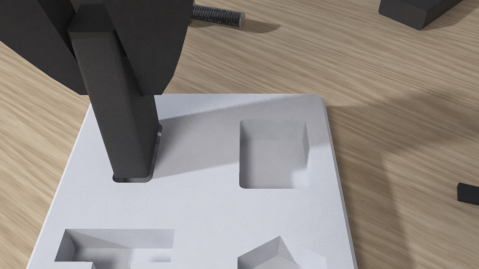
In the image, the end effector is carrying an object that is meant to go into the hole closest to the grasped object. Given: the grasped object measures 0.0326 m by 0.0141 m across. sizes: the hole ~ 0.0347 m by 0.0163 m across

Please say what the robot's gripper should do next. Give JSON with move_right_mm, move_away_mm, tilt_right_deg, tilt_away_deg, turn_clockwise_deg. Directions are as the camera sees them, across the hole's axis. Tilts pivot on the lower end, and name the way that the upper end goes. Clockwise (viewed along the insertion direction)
{"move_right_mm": 0.0, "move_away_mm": 0.0, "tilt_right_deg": 0, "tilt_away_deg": 0, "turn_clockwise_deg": 0}
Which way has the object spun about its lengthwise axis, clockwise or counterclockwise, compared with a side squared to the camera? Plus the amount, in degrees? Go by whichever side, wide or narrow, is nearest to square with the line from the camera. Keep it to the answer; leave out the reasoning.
20° clockwise
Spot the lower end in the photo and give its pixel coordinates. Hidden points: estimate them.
[138, 148]
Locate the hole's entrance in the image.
[138, 151]
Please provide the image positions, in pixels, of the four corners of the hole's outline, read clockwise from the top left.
[127, 123], [163, 123], [151, 182], [110, 182]
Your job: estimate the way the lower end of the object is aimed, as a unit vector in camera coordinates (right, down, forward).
[0.01, 0.71, 0.70]
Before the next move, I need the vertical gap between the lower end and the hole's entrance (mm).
1.6
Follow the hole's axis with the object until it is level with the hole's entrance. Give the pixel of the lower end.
[138, 151]
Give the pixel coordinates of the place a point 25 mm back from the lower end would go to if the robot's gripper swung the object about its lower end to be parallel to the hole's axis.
[127, 103]
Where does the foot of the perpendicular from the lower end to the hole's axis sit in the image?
[138, 148]
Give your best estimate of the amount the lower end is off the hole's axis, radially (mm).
0.0
